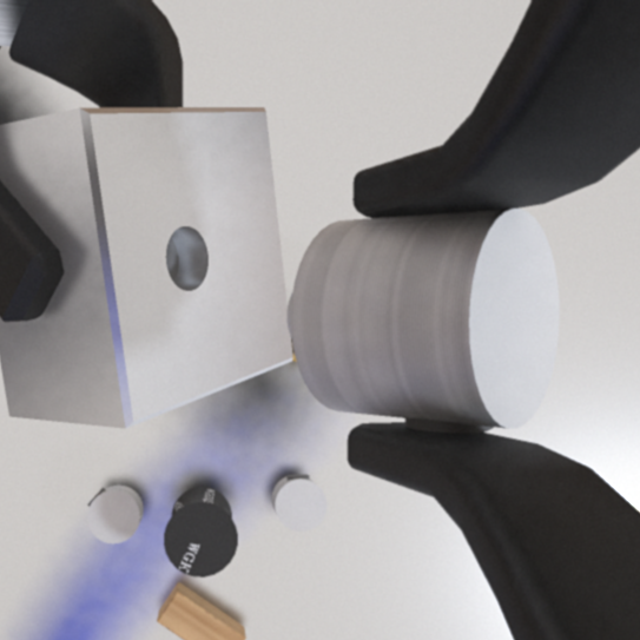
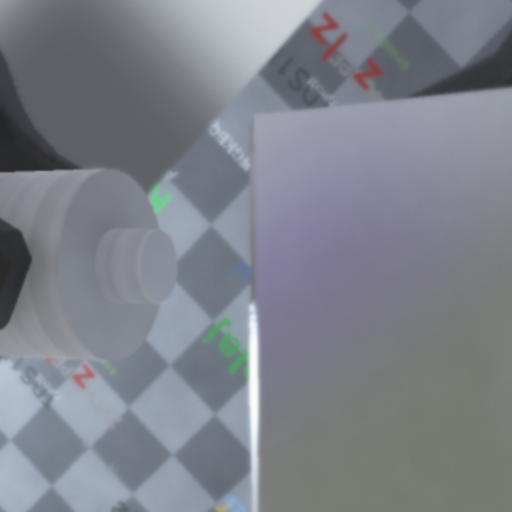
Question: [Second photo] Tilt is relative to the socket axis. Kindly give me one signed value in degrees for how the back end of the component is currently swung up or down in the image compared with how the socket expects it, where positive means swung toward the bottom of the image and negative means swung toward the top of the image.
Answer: -3°

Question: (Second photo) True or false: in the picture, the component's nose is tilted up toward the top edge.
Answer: False

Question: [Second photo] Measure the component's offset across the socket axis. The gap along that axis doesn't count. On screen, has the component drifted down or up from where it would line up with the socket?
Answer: Up

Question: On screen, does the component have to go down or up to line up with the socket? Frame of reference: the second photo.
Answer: Down

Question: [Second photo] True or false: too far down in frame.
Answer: False

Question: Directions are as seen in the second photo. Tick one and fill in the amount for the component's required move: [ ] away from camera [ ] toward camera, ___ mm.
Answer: Toward camera, 7.5 mm

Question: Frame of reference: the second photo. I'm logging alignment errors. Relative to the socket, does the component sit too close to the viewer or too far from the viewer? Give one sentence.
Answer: It sits too far from the viewer.

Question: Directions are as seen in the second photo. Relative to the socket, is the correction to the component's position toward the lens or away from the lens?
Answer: Toward the lens
